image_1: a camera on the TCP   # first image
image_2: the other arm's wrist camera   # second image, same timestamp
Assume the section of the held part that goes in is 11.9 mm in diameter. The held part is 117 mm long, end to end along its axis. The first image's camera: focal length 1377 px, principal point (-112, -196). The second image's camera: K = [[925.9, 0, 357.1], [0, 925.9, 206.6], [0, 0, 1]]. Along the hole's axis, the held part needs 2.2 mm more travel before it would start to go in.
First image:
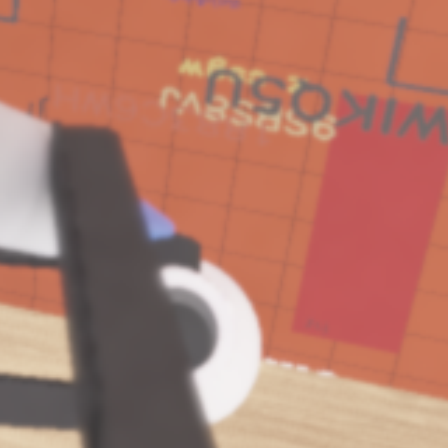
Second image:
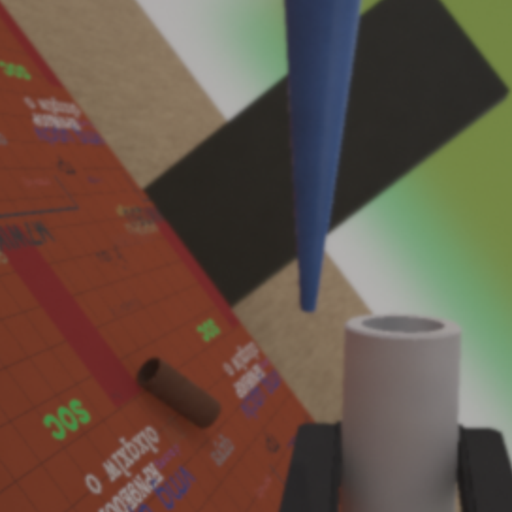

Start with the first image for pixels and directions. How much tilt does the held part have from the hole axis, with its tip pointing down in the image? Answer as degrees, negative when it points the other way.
-1
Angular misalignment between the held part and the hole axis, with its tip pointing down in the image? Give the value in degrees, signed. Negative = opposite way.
-1
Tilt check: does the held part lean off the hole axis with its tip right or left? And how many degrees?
14° right
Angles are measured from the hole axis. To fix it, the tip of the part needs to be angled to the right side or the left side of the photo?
It needs to be angled to the left side.
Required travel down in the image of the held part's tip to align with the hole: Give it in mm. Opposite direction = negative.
14
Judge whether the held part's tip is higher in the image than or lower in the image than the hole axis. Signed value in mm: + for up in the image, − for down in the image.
14
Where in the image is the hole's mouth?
(176, 329)
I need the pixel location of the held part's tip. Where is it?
(166, 228)
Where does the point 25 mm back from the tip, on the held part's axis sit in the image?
(120, 213)
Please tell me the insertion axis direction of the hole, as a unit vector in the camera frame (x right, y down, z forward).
[0.19, 0.38, 0.91]
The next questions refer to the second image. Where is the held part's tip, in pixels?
(308, 309)
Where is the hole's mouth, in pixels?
(403, 324)
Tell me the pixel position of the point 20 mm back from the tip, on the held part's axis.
(314, 179)
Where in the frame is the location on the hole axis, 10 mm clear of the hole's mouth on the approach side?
(405, 258)
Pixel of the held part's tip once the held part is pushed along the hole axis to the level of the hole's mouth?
(307, 323)
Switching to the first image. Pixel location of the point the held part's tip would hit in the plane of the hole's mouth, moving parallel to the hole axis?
(166, 229)
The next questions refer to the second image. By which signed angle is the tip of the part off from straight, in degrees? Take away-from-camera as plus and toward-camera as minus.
+14°
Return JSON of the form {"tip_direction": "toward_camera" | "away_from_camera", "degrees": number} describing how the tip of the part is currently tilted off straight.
{"tip_direction": "away_from_camera", "degrees": 14}
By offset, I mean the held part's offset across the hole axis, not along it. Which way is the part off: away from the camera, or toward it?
toward
